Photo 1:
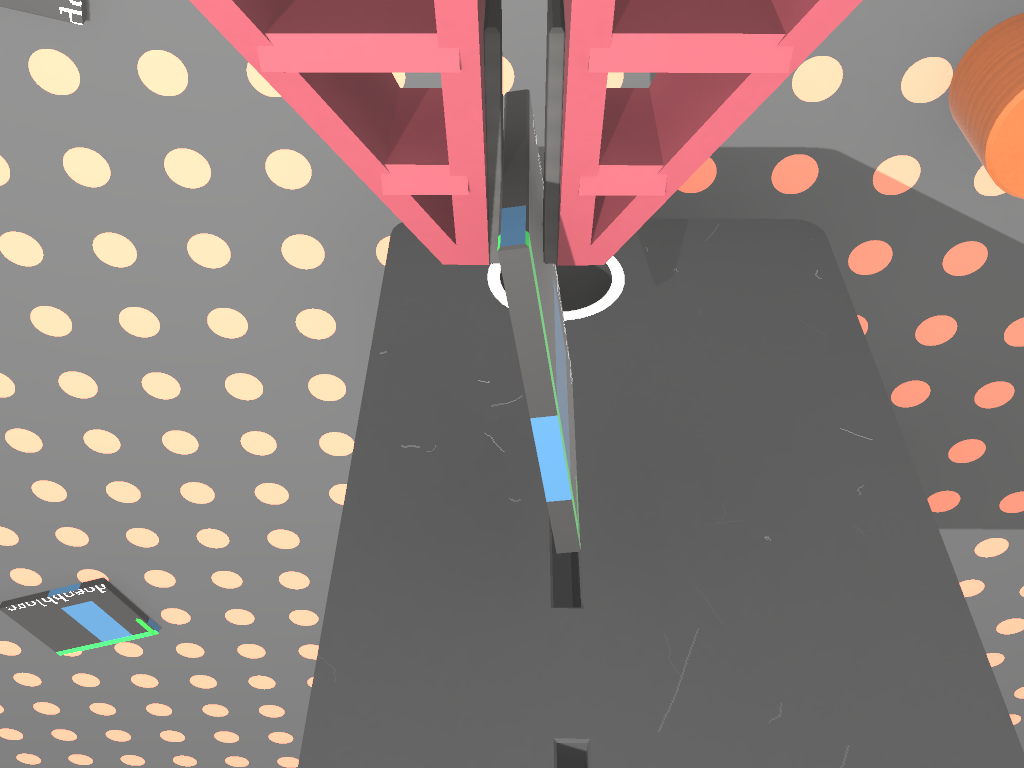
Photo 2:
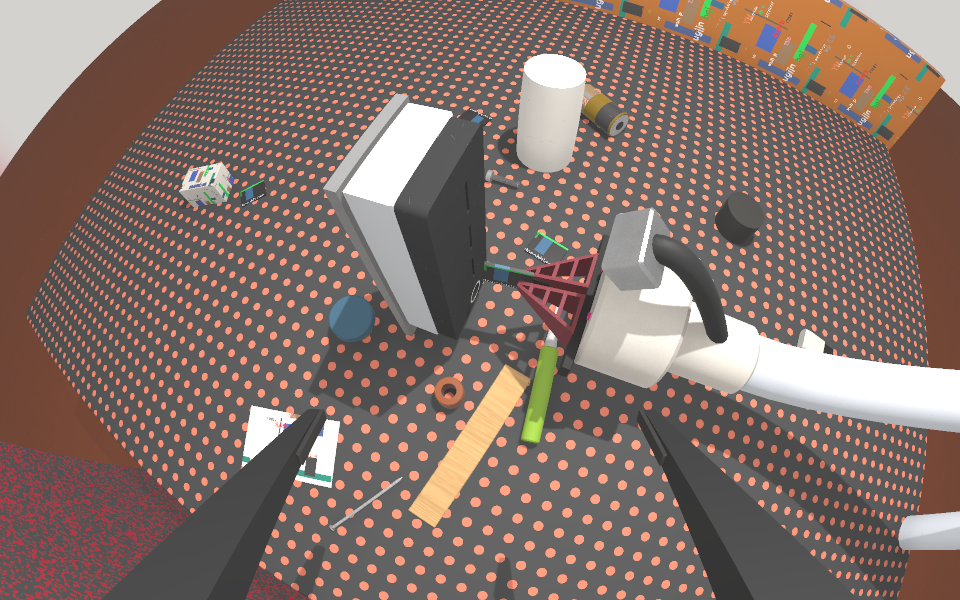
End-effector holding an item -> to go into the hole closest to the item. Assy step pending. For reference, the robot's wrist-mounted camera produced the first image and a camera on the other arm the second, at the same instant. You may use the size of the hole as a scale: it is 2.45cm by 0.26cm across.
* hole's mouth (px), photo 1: (563, 502)
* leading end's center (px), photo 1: (565, 455)
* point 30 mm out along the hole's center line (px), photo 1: (576, 264)
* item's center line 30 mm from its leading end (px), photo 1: (519, 181)
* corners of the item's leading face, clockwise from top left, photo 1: (552, 375), (572, 373), (580, 552), (556, 555)
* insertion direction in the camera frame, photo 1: [0.00, 0.72, 0.69]
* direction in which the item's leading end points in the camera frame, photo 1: [0.15, 0.74, 0.65]
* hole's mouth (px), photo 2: (473, 267)
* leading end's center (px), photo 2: (483, 271)
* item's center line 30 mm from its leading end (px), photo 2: (528, 281)
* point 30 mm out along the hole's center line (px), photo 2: (516, 283)
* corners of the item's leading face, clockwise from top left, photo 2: (484, 261), (483, 277), (482, 280), (483, 264)
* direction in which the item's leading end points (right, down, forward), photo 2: [-0.97, -0.22, 0.07]
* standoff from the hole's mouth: 7.2 mm
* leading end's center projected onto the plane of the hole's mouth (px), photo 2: (473, 267)
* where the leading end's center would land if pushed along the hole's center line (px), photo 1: (562, 503)
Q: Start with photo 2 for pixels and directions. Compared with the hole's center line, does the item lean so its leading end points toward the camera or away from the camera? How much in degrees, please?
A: toward, 6°
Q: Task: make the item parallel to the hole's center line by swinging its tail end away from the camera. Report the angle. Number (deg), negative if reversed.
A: -6
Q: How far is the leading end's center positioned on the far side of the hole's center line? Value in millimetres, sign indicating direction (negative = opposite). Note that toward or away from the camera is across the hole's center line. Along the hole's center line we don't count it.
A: 0.0
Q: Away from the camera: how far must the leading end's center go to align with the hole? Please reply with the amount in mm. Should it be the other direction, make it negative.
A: 0.0
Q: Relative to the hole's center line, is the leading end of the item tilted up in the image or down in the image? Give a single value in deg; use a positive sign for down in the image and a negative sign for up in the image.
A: +7
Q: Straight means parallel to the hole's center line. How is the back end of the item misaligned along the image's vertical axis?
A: Tilted up
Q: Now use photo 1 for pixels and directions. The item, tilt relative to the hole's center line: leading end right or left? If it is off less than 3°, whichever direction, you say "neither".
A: right
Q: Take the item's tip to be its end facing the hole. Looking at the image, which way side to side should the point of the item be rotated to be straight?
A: Left
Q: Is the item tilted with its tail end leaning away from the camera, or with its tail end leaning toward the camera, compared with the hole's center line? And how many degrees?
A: away, 2°
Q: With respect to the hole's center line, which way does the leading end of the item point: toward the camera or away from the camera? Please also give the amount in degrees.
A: toward, 2°
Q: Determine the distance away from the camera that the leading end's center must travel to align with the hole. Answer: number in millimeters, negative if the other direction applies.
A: +0.1
